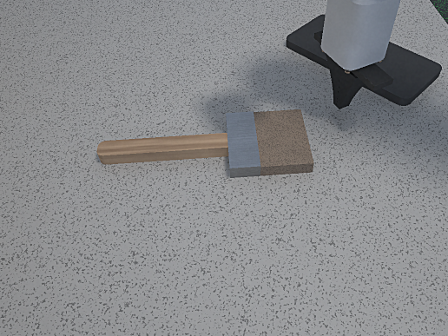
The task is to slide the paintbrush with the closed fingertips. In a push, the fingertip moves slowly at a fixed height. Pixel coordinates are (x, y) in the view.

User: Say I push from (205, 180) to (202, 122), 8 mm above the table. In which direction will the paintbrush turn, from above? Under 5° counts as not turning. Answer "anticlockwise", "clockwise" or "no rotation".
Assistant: clockwise
